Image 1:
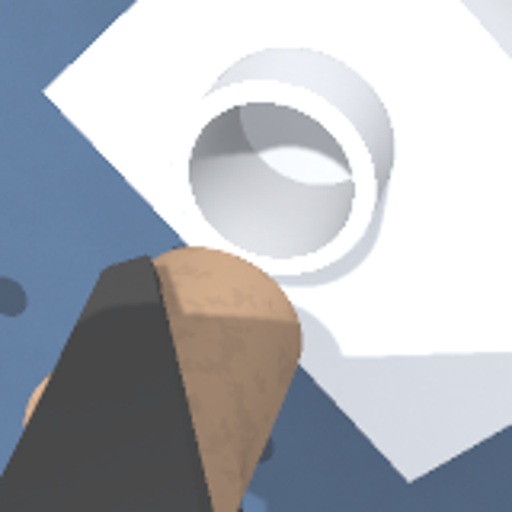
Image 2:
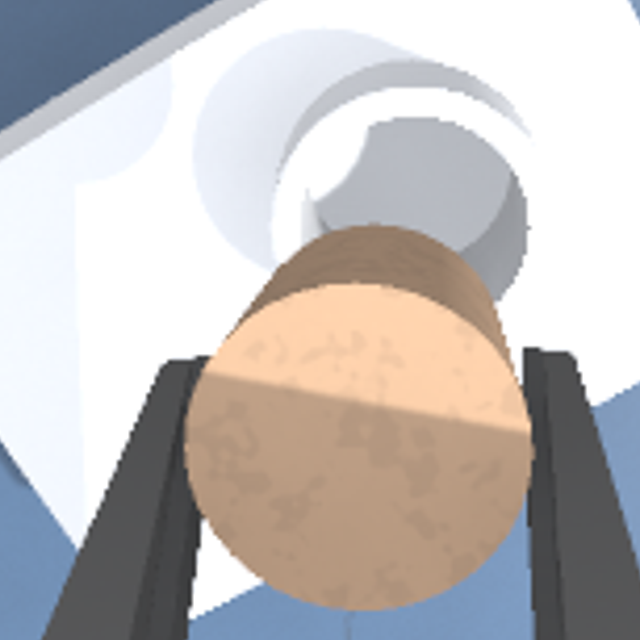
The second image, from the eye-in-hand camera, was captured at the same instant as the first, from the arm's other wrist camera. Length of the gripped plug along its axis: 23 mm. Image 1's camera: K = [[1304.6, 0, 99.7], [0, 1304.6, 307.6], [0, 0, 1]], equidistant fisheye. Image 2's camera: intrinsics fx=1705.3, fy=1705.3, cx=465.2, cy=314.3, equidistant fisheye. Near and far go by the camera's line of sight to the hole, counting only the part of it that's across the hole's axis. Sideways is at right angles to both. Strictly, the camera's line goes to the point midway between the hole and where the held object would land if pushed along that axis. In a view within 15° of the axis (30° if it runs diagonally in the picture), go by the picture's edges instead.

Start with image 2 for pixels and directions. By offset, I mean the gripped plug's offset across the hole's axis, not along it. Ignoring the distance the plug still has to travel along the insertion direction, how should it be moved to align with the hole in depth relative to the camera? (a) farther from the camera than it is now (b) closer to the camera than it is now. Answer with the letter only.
b

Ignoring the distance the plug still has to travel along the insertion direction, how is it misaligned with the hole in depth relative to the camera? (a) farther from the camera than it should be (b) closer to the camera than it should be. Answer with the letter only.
a

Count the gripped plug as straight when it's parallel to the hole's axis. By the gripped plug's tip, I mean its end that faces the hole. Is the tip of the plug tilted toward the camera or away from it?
away

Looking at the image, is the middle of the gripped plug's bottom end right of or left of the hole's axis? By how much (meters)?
0.004 m left

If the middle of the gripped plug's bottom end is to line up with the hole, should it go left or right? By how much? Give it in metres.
0.004 m right
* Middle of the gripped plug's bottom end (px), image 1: (215, 325)
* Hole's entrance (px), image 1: (270, 182)
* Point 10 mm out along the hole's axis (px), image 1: (248, 216)
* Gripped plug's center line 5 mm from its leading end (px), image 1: (198, 351)
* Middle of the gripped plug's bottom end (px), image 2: (376, 349)
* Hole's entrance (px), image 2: (414, 229)
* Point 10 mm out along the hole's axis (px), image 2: (417, 260)
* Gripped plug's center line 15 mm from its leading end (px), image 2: (365, 410)
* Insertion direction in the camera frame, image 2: [-0.05, -0.33, 0.94]
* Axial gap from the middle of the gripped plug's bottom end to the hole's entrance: 0.030 m
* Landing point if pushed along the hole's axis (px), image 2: (375, 239)
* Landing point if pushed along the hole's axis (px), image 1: (284, 207)

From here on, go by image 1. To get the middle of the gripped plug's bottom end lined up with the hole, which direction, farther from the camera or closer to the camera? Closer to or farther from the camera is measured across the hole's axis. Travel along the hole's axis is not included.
Closer

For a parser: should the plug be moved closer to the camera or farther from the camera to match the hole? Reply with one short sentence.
It should be moved closer to the camera.
